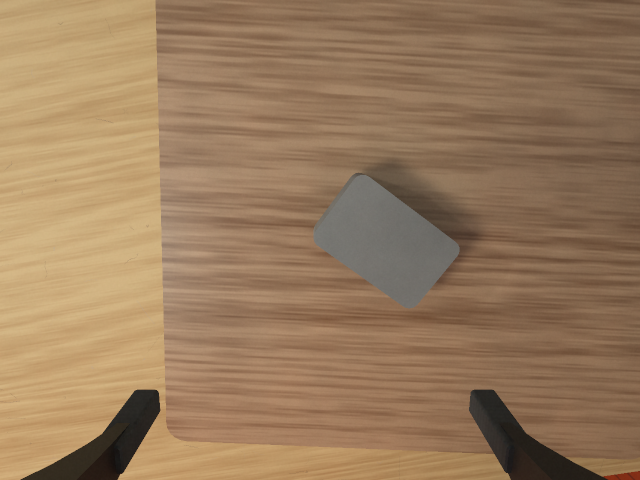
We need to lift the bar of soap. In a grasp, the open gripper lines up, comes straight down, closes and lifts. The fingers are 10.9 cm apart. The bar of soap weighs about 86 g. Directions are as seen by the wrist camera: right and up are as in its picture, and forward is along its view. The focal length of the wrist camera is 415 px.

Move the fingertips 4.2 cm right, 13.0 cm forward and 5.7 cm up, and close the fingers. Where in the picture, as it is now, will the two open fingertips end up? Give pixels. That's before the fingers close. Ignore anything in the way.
(298, 239) and (461, 240)

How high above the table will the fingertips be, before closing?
1.1 cm

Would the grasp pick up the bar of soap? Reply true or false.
true
